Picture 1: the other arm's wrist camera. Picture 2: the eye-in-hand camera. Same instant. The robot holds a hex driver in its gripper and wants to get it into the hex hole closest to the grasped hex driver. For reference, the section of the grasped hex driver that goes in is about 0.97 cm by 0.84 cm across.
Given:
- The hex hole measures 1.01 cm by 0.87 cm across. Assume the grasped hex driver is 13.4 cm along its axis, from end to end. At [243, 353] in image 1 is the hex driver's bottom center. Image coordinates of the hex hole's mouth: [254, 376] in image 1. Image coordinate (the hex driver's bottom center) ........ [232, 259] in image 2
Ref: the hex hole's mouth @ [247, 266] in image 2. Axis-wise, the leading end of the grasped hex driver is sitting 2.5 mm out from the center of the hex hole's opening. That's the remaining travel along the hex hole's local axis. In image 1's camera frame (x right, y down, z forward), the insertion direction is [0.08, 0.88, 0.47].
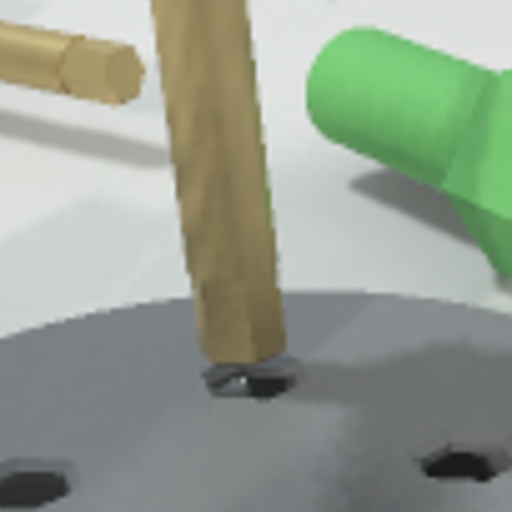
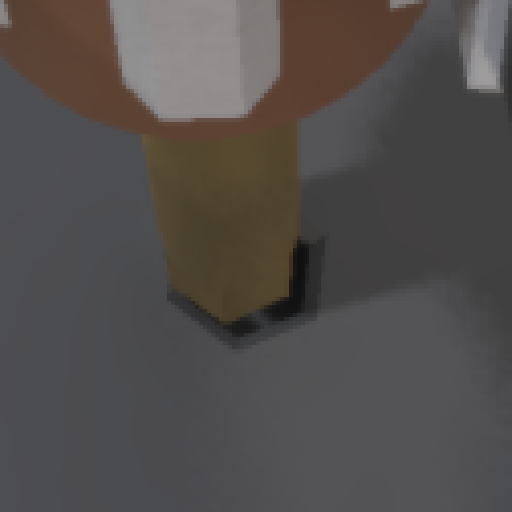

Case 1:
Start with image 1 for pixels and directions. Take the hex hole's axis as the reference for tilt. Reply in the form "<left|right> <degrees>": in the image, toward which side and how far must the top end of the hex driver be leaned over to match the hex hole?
right 2

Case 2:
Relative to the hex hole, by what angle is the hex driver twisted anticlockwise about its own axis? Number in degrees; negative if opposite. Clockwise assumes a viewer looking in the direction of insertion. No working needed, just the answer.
2

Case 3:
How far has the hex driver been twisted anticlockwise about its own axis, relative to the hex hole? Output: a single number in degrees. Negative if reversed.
2

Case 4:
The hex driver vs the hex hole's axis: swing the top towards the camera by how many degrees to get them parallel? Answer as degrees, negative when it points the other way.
3
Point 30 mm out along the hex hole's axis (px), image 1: [230, 108]
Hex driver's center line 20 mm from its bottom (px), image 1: [220, 174]
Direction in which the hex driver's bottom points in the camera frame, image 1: [0.12, 0.90, 0.43]
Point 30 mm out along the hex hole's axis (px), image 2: [264, 141]
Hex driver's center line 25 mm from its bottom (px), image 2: [222, 149]
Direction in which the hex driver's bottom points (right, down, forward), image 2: [0.02, 0.46, 0.89]
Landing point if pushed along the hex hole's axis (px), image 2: [231, 268]
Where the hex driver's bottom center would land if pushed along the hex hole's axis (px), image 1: [245, 374]
